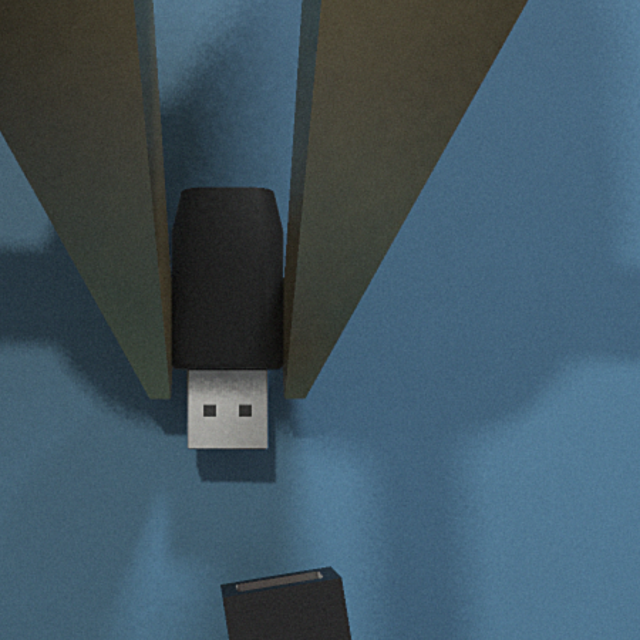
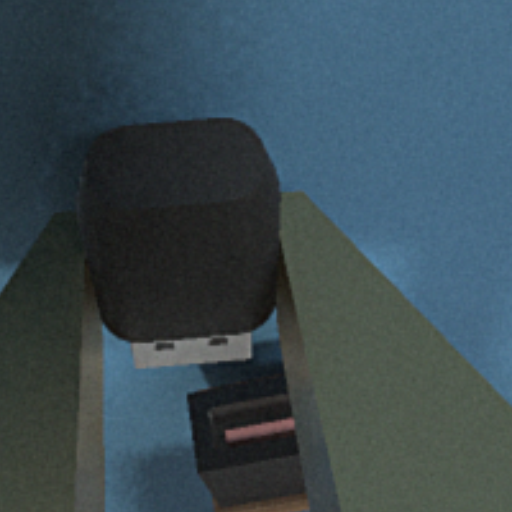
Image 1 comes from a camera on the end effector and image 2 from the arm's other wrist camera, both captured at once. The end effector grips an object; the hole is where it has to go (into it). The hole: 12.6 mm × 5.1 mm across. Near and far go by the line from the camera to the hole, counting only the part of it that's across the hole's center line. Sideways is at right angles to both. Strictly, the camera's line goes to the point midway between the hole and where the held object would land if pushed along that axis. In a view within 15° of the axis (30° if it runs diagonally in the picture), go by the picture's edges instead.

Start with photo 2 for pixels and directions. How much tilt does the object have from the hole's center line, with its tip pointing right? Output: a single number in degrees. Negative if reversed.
-8
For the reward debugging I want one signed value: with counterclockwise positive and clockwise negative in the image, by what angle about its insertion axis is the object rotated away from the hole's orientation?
-3°
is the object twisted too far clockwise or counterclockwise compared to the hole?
clockwise
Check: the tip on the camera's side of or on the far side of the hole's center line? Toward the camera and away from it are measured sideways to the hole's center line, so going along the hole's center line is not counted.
far side
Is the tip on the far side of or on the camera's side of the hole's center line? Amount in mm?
far side, 3.6 mm
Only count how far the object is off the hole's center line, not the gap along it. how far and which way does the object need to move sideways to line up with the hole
3.5 mm right
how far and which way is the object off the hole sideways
3.5 mm left
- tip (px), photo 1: (227, 448)
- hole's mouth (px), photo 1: (278, 581)
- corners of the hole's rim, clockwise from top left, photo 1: (235, 584), (318, 571), (323, 577), (237, 591)
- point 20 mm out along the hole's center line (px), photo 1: (258, 447)
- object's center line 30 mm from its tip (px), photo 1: (227, 251)
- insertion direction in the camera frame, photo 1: [0.15, 0.99, -0.03]
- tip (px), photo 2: (191, 344)
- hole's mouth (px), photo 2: (265, 419)
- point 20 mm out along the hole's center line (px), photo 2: (237, 359)
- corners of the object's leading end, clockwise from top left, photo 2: (131, 329), (247, 318), (252, 359), (134, 369)
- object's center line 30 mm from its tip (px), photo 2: (179, 212)
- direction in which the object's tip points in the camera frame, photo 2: [0.01, 0.38, 0.93]
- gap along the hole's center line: 20.3 mm
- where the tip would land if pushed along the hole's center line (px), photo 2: (224, 406)
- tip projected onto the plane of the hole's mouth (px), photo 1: (248, 583)
